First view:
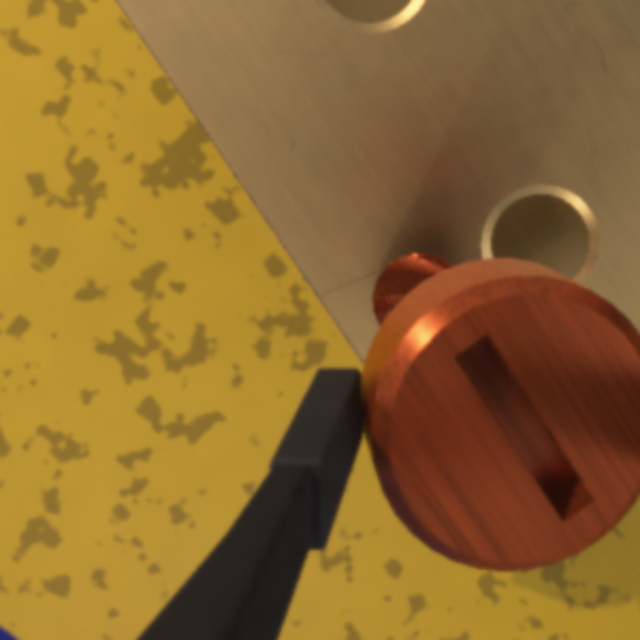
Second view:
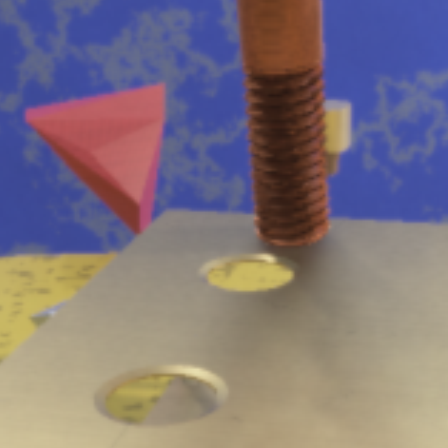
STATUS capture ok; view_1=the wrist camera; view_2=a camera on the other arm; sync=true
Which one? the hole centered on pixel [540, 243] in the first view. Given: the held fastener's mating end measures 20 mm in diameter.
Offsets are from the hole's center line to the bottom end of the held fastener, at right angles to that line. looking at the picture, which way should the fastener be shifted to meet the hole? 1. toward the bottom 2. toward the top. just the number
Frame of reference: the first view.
2
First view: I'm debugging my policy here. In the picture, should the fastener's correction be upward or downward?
Upward
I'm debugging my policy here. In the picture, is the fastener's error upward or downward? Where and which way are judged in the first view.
Downward
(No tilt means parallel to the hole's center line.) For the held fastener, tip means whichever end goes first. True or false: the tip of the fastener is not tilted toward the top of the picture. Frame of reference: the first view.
True
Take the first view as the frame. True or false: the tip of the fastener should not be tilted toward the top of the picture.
False
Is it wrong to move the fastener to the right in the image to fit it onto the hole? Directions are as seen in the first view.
No
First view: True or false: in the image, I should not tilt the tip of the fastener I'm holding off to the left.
True
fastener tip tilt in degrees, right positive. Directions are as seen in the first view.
-7
